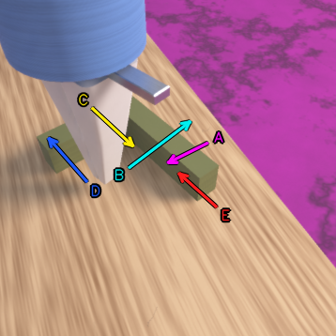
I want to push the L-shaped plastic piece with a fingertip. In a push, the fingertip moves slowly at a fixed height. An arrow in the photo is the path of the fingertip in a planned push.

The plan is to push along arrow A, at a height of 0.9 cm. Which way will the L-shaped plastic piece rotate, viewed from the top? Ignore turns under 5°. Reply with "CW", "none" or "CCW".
CW
